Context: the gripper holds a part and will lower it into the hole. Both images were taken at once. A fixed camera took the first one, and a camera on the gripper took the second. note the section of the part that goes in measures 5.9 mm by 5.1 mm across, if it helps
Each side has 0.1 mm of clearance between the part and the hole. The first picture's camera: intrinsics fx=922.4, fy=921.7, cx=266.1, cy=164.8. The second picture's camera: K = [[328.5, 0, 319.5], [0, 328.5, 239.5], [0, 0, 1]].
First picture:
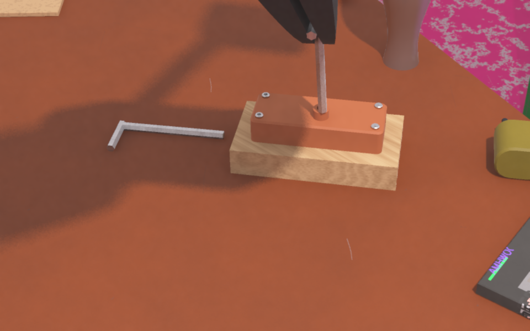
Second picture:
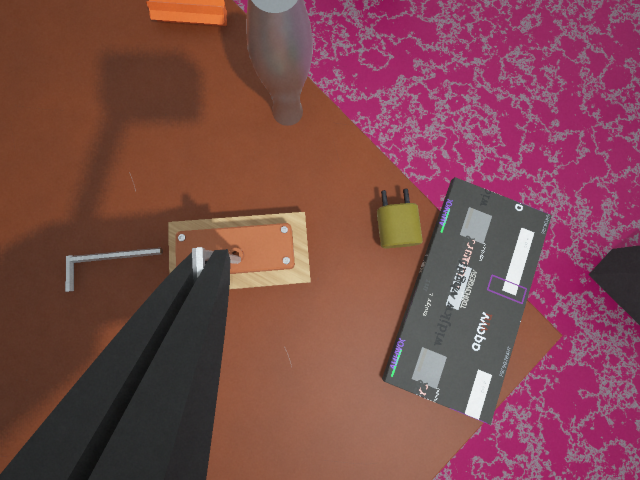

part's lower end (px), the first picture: (322,111)
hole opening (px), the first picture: (321,107)
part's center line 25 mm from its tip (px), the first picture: (321,79)
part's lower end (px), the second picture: (237,259)
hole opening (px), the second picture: (235,254)
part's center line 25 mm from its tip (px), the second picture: (227,258)
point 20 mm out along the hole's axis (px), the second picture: (228,251)
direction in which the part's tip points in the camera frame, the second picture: [0.01, 0.10, 1.00]
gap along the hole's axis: 0.3 mm
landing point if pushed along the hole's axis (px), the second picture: (237,259)
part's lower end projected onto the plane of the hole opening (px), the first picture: (322,111)
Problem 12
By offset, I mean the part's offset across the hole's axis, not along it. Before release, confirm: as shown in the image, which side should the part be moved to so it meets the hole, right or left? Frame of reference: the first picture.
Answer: Left
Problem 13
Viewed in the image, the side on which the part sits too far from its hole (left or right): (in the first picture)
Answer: Right
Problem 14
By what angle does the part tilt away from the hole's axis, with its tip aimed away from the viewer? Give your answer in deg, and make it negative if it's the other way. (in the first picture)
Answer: 2.2
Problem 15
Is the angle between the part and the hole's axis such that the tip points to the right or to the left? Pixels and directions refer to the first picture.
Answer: right
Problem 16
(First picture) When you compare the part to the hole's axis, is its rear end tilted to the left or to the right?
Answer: left
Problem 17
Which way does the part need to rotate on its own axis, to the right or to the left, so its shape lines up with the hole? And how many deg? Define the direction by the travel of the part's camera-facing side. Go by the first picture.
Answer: Hard to tell from this view: probably between 14.0° left and 15.0° right. A closer look or another angle would help.
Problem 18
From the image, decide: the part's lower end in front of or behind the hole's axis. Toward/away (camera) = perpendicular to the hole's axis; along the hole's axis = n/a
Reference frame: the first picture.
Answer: in front
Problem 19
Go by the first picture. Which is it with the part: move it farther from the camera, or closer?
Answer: Move it farther from the camera, 3.9 mm.
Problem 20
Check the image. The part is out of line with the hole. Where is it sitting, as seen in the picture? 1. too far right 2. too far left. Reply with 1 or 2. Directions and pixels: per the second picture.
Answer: 1
